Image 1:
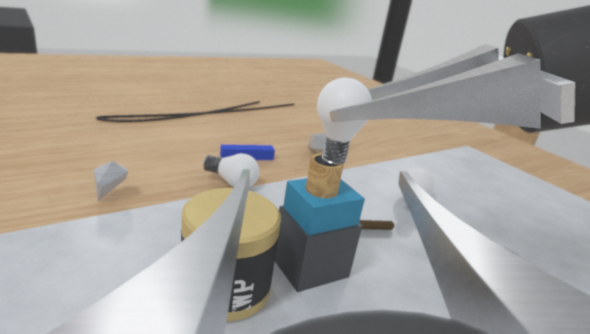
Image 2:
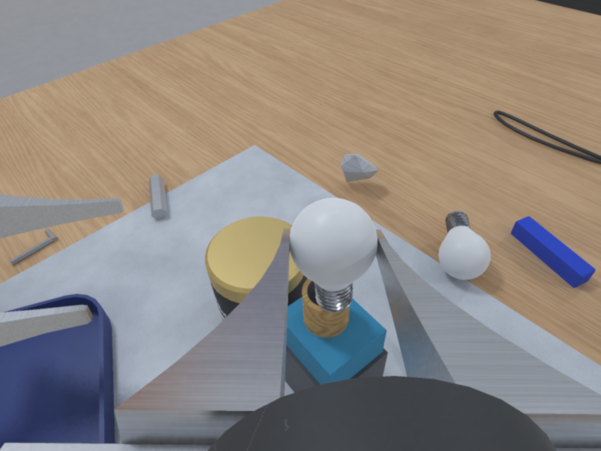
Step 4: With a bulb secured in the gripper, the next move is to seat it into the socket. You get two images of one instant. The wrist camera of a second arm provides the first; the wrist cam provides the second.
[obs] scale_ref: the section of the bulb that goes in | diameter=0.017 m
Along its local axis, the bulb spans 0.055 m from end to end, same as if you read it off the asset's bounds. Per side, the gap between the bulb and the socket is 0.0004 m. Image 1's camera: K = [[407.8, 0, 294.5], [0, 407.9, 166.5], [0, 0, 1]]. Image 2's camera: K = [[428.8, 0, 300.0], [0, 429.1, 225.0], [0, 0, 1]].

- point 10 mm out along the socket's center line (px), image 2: [326, 277]
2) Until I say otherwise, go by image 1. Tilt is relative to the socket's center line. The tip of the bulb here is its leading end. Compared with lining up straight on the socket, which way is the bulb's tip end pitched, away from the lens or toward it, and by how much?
Away from the lens, 1.6°
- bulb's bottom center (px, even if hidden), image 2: [334, 297]
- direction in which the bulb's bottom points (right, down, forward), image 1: [-0.14, 0.88, 0.45]
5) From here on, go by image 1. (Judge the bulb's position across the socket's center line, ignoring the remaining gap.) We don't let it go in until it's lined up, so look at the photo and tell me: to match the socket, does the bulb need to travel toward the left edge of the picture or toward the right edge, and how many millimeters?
Toward the left edge, 4.1 mm
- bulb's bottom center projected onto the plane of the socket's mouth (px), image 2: [334, 298]
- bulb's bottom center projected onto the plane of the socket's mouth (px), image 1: [333, 159]
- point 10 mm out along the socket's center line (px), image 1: [330, 146]
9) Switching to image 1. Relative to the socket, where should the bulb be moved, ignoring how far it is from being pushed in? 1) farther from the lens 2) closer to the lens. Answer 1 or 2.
2
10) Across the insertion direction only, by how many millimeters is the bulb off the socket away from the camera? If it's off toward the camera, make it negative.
+3.4 mm
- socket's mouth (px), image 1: [327, 160]
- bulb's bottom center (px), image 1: [333, 159]
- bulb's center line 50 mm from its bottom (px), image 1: [348, 86]
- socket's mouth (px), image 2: [326, 290]
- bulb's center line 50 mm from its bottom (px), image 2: [332, 219]
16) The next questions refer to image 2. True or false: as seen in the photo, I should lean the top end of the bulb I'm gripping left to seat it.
False
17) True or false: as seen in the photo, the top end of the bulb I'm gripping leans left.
True
